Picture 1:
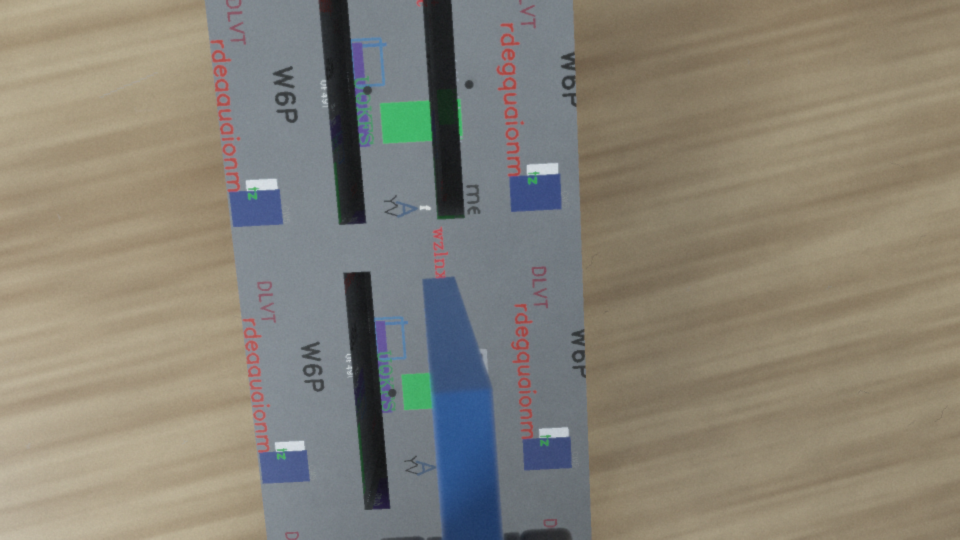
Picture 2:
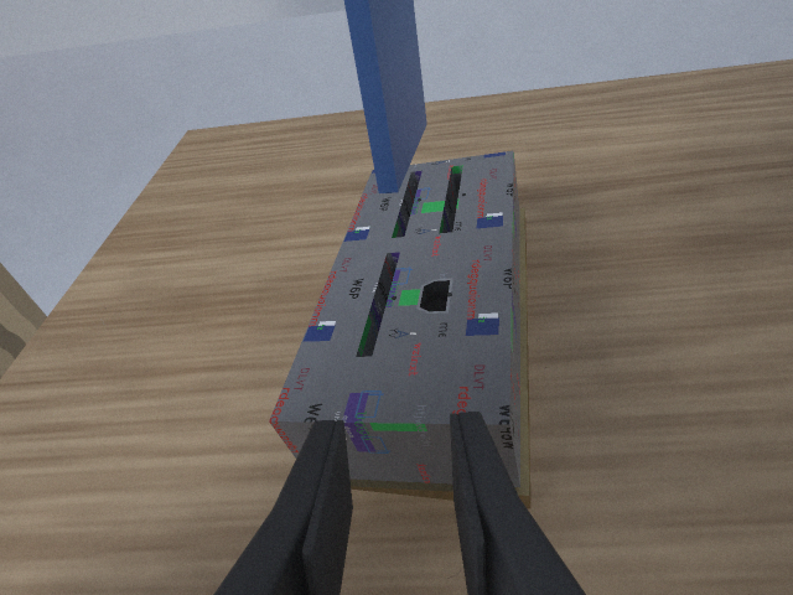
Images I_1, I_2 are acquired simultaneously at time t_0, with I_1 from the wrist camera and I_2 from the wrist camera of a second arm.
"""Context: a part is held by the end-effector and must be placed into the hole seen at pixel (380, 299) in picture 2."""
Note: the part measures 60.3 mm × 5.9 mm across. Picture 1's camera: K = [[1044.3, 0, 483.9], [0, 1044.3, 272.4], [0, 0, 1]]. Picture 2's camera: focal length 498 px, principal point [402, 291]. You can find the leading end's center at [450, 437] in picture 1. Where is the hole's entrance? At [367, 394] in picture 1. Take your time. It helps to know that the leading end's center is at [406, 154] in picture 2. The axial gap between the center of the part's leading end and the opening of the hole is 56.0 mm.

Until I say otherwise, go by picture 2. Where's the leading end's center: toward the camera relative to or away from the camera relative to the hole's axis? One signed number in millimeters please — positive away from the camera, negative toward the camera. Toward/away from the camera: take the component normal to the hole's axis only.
+2
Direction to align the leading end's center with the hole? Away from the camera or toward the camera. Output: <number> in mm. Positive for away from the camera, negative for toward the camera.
-2
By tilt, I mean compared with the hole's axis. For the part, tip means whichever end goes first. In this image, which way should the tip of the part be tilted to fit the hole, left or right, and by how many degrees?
Right, 7 degrees
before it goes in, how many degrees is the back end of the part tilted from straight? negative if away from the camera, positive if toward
-5°
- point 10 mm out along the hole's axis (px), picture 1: [362, 409]
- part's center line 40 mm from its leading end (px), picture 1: [460, 510]
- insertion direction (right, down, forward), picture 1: [0.00, -0.24, 0.97]
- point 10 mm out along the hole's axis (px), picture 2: [373, 281]
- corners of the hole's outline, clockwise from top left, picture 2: [386, 253], [400, 252], [372, 356], [355, 356]
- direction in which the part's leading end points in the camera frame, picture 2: [0.14, 0.81, 0.58]
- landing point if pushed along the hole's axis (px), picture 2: [437, 277]
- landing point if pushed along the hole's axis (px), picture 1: [458, 345]
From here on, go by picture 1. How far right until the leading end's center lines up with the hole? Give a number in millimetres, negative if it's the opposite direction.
-19
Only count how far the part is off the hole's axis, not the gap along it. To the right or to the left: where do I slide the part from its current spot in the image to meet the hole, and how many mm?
To the left, 19 mm
